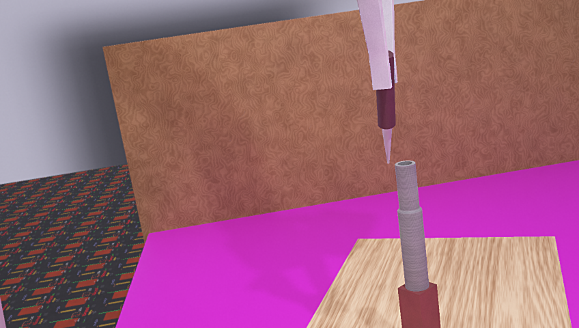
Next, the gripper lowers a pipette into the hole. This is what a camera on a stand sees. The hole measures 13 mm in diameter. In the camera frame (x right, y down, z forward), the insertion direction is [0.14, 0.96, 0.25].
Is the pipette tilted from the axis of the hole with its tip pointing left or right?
Left

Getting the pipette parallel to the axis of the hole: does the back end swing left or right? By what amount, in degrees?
Left, 3.3 degrees

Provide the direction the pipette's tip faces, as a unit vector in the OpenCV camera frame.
[0.12, 0.80, 0.59]

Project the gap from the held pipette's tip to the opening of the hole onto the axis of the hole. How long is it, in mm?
1.5 mm

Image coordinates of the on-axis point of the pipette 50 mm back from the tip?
(386, 115)

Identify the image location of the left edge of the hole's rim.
(397, 164)

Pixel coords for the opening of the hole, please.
(405, 163)

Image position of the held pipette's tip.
(388, 163)

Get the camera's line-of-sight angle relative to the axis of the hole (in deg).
75.2 degrees

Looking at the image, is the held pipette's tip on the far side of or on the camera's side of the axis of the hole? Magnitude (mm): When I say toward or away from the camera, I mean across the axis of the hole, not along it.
Can't tell exactly from this view: somewhere between 7.0 mm to the camera's side and 8.0 mm to the far side. A closer look or another angle would help.

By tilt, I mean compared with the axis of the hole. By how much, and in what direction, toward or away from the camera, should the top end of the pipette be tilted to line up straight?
21.8° away from the camera

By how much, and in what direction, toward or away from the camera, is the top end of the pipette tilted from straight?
21.8° toward the camera

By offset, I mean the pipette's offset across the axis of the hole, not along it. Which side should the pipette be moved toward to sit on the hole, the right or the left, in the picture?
right

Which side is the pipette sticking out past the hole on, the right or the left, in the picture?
left

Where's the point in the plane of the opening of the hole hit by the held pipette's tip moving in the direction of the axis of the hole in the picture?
(388, 164)
